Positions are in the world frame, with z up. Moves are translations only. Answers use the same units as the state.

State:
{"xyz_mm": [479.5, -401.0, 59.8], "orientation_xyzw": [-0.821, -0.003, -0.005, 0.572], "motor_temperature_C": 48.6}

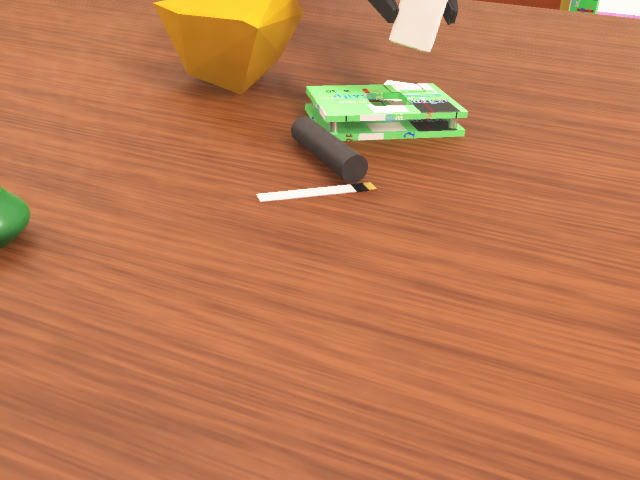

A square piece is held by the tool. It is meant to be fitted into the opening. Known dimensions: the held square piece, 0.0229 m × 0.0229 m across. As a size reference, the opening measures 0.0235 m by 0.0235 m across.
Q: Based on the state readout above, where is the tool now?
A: [479.5, -401.0, 59.8]
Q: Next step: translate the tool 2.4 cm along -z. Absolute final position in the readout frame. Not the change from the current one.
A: [479.5, -401.0, 35.8]
